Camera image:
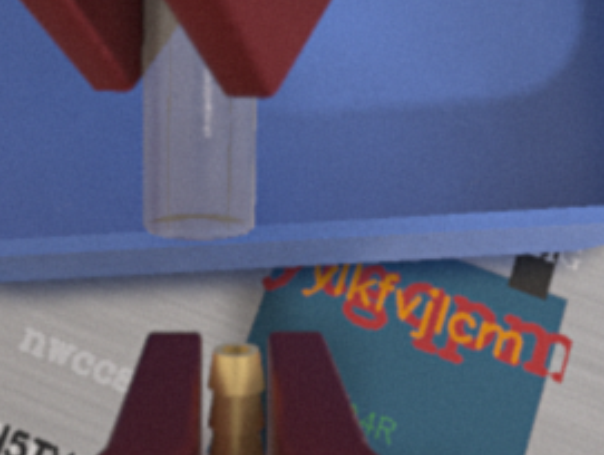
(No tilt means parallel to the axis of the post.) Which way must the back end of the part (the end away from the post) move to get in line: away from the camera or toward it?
Away from the camera

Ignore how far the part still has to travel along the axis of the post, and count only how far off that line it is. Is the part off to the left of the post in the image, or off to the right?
It's off to the left.
